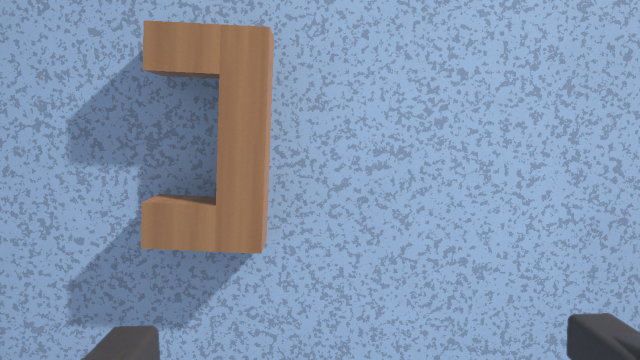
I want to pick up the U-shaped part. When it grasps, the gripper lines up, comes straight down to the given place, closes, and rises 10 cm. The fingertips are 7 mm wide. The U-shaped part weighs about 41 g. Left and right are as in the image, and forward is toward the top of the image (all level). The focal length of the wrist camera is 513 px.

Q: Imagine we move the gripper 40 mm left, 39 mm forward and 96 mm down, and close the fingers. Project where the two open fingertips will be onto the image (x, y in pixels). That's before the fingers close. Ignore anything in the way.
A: (126, 143) and (349, 138)

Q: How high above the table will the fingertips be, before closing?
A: 27 mm

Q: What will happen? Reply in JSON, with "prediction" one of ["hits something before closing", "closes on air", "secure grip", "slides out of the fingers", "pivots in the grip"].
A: {"prediction": "closes on air"}
